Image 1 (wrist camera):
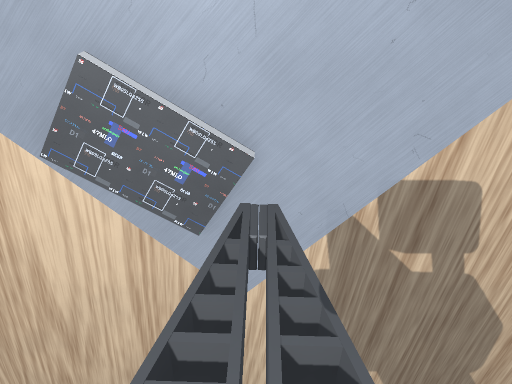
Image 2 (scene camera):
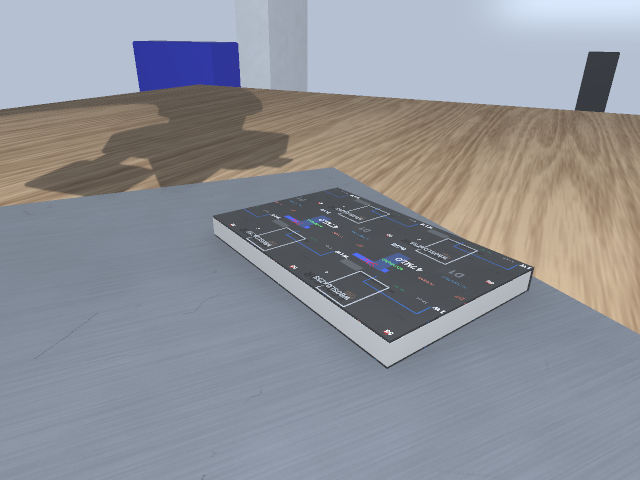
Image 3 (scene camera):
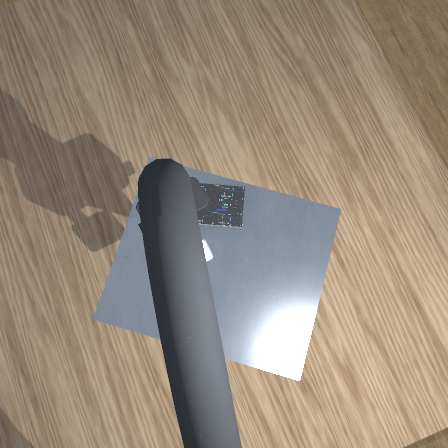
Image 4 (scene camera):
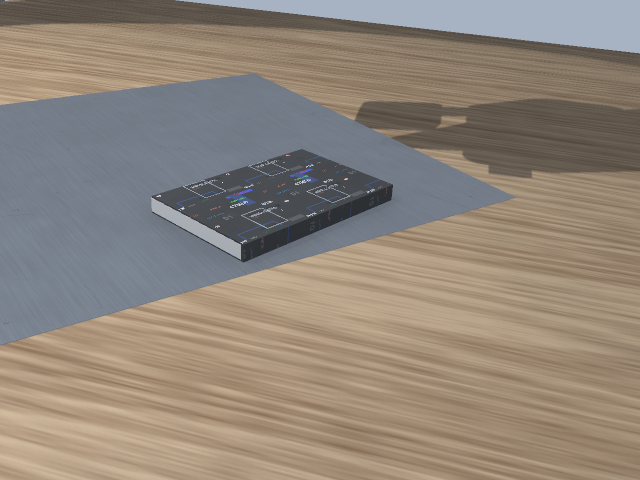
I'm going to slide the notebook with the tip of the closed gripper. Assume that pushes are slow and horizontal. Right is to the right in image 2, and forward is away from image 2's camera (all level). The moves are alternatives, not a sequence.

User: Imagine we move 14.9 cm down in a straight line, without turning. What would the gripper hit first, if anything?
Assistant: Nothing

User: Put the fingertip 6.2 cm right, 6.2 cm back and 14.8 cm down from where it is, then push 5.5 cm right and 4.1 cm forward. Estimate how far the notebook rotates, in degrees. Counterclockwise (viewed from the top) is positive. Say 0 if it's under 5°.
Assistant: 25

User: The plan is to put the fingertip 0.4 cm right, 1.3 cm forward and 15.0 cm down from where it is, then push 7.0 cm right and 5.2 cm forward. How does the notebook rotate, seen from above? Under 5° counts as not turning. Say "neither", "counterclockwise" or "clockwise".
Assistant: clockwise
